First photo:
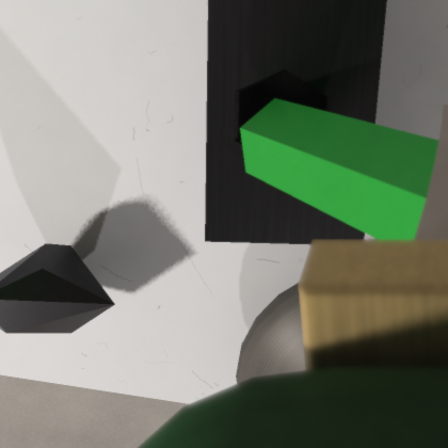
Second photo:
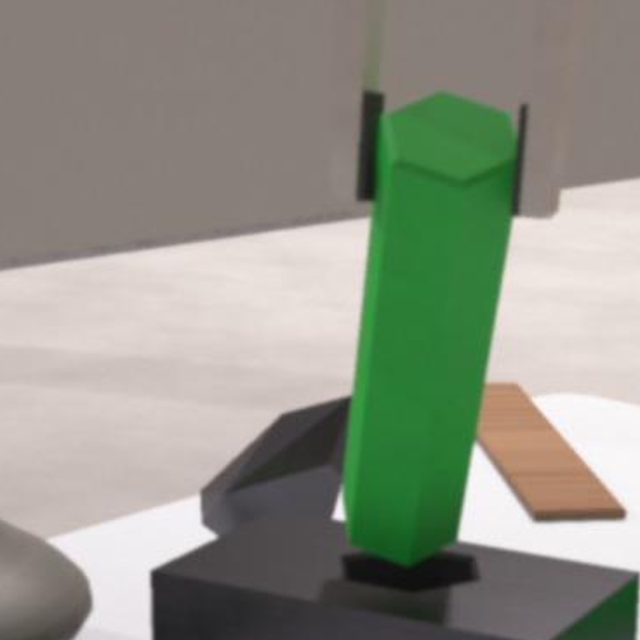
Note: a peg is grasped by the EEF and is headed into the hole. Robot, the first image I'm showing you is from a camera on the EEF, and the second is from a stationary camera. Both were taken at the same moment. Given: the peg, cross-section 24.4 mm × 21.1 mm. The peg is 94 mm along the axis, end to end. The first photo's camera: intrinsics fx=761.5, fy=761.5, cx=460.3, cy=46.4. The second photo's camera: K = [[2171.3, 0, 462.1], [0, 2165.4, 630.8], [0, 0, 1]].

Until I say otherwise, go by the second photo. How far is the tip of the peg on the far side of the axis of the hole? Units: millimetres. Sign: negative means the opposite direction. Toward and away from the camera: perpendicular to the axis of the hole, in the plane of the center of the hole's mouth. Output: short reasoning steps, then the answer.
The second photo: tip at x=399, y=521, hole at x=410, y=567
The first photo: tip at x=278, y=141, hole at x=282, y=118
Let g be the gap along the axis, d the offset away from the second photo's camera, and s the offset to the right in the second photo
s ≈ -2.3 mm
In the second photo it looks 8.9 mm out along the axis: 0.95 g + 0.31 d = 8.9
In the first photo it looks 0.3 mm across the axis (right is positive): -0.83 d - 0.56 s = 0.3
Solving: g = 9.0 mm, d = 1.2 mm
Answer: 1.2

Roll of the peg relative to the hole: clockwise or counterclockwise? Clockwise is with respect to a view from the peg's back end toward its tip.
Counterclockwise

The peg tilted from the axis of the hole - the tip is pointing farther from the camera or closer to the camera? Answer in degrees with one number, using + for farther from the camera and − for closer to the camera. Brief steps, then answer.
If it were straight, the peg would be seen about 73° from end-on
It's seen about 41° from end-on
Its back end leans 73 - 41 = 32° closer to the camera, so its tip points farther from the camera
Answer: 32
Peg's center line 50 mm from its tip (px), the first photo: x=363, y=172
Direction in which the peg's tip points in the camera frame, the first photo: [-0.57, -0.04, 0.82]
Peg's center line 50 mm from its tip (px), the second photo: x=424, y=334
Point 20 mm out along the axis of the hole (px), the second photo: x=412, y=468
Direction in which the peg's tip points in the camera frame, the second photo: [-0.11, 0.62, 0.78]
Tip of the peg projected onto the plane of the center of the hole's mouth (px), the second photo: x=398, y=565
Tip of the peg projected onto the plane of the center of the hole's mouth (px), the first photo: x=281, y=126
